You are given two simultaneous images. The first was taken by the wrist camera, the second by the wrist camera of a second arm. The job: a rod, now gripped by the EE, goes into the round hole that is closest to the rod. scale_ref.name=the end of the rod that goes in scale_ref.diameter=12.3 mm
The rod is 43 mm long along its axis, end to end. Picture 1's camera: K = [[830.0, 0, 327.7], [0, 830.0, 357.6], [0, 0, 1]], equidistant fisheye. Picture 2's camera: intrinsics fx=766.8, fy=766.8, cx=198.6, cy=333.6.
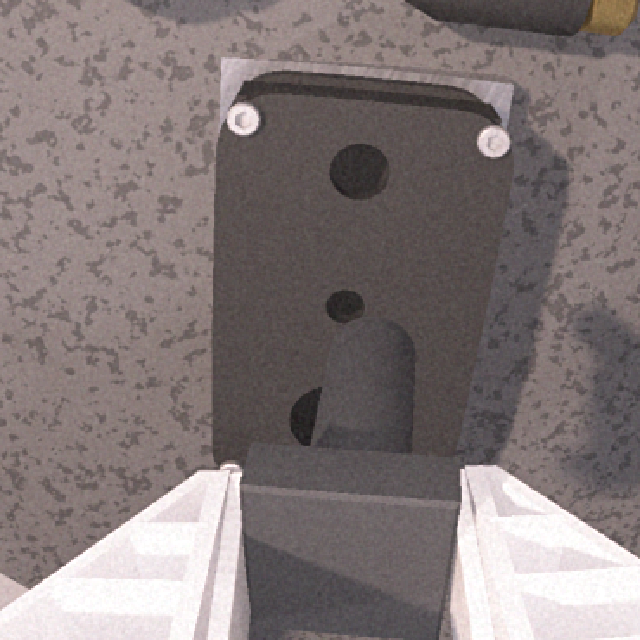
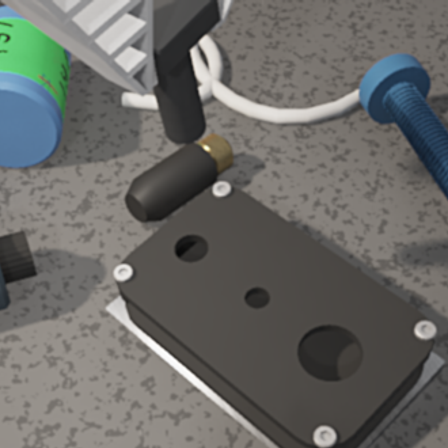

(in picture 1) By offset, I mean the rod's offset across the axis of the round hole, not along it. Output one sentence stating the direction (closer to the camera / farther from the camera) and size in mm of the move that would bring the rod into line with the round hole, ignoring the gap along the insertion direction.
Move it 5.0 mm closer to the camera.

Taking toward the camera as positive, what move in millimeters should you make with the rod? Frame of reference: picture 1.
5.0 mm

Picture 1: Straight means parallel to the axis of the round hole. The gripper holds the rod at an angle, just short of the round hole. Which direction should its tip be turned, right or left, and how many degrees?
Left, 6 degrees
